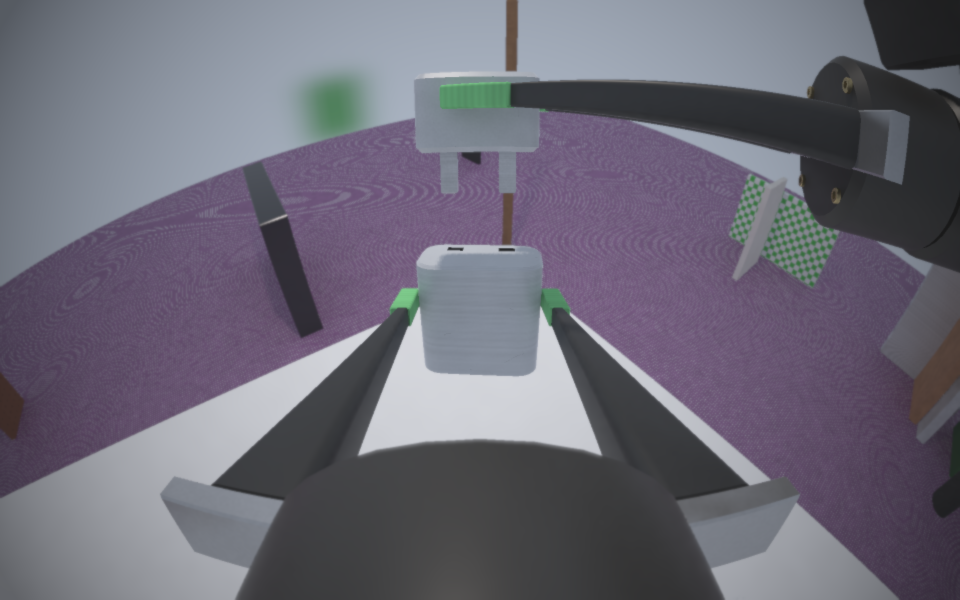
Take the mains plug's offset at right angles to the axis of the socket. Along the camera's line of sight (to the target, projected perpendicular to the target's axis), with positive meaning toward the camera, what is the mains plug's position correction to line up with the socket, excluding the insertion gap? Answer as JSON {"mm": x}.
{"mm": -10}

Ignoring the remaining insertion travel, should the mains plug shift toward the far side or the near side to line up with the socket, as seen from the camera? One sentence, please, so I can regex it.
It should shift toward the far side.

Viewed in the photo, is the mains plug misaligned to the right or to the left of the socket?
Left

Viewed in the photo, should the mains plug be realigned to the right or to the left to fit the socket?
Right
